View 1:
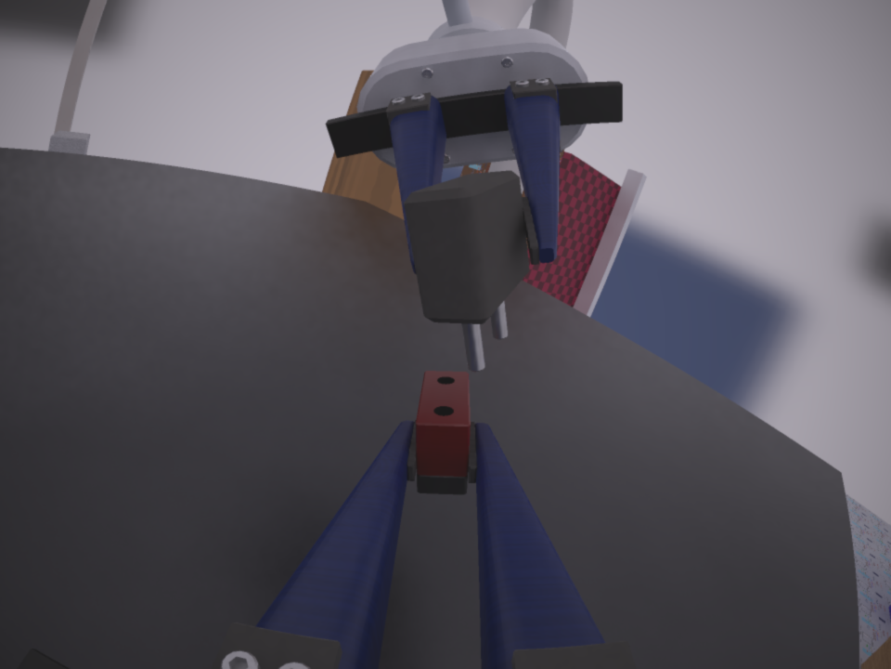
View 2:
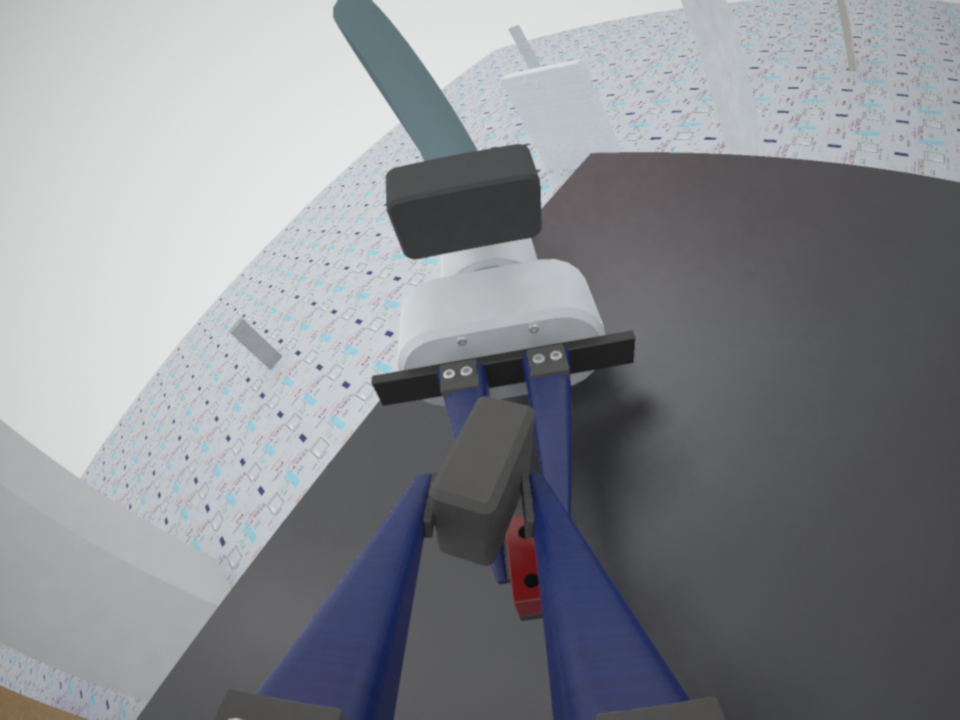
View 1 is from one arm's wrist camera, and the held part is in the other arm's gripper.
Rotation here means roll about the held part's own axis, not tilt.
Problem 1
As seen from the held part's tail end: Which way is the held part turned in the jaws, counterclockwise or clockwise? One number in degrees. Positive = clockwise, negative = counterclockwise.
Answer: 19

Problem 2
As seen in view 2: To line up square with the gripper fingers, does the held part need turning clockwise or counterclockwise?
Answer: counterclockwise

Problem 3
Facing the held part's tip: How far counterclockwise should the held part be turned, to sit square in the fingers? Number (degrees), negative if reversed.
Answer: -19
